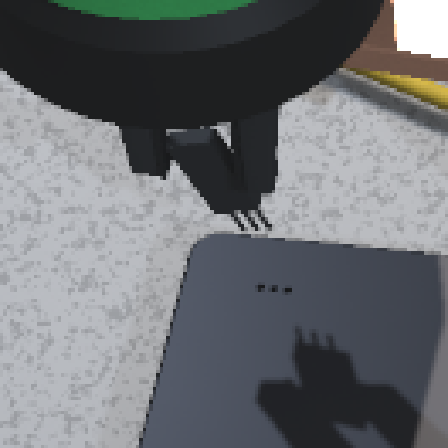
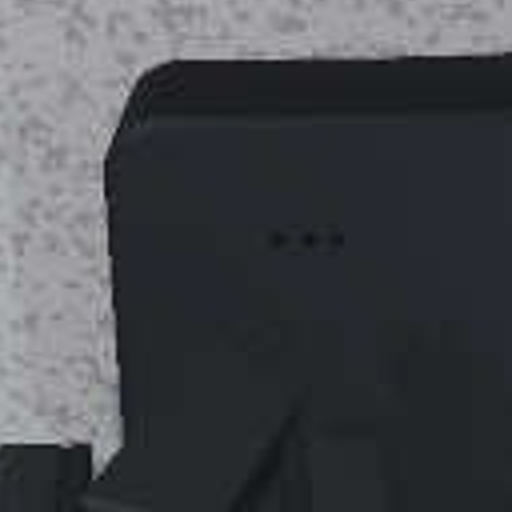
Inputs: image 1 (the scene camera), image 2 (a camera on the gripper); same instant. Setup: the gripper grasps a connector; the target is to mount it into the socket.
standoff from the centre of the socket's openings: 16 mm
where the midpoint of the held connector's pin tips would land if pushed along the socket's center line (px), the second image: (300,224)

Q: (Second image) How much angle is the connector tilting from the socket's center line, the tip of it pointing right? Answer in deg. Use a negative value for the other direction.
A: +16

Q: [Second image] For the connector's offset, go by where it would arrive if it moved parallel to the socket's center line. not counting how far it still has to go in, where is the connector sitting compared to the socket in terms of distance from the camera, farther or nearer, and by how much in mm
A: nearer, 2 mm

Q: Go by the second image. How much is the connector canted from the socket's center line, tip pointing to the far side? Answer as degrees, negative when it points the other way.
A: -1
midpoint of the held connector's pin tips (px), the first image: (257,229)
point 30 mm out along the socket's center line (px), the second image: (295,454)
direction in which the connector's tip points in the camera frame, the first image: [0.30, 0.47, 0.83]
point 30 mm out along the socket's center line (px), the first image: (245,190)
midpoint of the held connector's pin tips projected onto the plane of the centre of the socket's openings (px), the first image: (272,280)
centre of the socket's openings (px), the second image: (309,241)
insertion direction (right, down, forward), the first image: [0.02, 0.45, 0.89]
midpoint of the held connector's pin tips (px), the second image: (292,324)
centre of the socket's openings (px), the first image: (273,288)

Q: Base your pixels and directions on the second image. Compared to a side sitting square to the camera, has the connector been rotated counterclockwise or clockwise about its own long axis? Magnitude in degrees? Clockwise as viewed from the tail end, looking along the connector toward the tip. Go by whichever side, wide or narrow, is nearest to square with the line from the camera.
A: counterclockwise, 27 deg
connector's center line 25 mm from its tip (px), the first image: (192,140)
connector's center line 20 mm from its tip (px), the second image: (188,478)

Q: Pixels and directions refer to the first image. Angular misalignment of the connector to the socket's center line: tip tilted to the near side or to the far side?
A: near side
